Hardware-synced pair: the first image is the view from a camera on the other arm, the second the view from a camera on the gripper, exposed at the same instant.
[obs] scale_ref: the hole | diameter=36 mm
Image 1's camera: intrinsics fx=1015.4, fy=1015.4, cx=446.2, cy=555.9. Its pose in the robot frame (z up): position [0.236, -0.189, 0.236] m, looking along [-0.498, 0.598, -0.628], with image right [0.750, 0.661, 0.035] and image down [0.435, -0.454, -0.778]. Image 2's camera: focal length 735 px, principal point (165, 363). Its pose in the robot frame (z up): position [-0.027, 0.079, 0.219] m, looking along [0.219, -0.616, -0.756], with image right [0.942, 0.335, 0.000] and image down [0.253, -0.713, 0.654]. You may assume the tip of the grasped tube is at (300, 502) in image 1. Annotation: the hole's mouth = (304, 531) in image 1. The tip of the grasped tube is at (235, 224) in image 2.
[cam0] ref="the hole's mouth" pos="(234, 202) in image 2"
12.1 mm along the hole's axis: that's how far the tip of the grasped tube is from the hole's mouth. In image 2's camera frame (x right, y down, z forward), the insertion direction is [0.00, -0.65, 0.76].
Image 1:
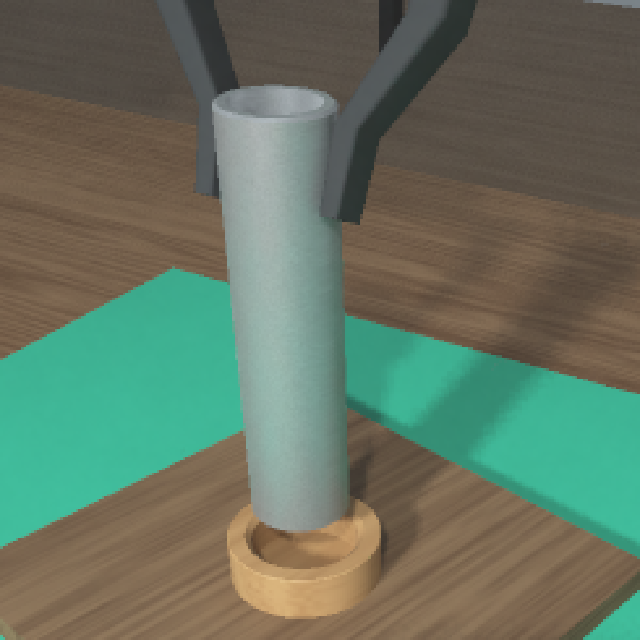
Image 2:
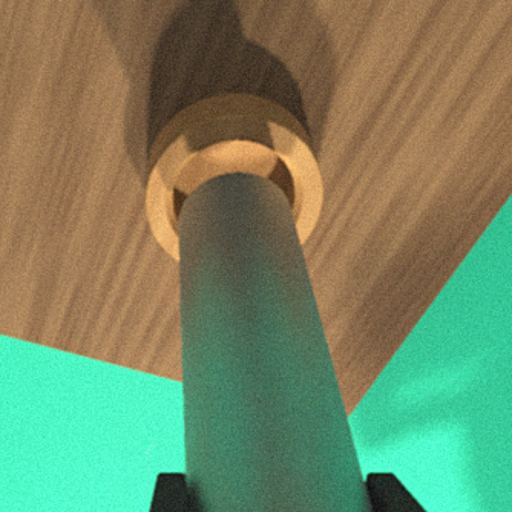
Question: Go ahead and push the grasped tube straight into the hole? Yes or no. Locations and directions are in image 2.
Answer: Yes. It's lined up and straight, so slide it straight in.
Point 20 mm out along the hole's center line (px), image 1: (301, 482)
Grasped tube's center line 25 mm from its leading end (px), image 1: (296, 437)
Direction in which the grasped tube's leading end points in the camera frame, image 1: [-0.04, 0.78, 0.62]
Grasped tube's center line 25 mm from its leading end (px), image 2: (242, 274)
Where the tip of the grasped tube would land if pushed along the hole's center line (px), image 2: (232, 203)
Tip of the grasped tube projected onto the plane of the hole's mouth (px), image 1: (302, 531)
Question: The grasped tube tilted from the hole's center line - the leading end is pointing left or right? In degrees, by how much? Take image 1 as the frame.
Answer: 0°
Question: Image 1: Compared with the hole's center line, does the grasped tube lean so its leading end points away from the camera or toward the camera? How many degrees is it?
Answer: 0°
